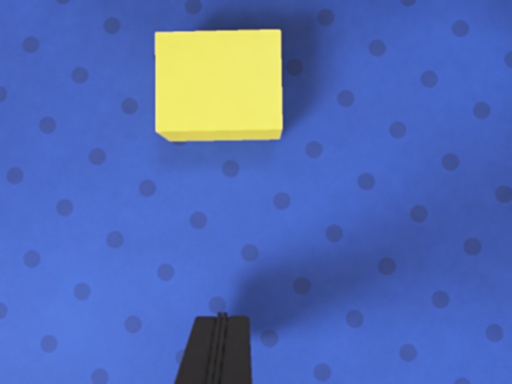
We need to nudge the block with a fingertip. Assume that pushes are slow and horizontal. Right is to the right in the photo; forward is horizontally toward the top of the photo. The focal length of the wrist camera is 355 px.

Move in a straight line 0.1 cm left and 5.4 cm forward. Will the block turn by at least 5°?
No.

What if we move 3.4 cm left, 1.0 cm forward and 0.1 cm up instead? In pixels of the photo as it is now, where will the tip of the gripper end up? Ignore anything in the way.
[87, 292]
